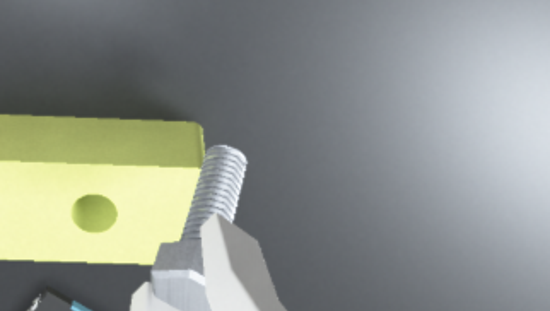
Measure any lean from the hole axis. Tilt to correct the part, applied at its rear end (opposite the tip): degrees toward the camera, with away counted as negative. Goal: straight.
23°
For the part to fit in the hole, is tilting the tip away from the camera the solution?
Yes
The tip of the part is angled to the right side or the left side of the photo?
It is angled to the right side.
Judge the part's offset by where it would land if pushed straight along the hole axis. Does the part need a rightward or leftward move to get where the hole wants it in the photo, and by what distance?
Leftward, 30.8 mm
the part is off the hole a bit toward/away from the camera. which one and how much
toward, 17.3 mm
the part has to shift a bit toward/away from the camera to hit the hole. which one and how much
away, 17.3 mm
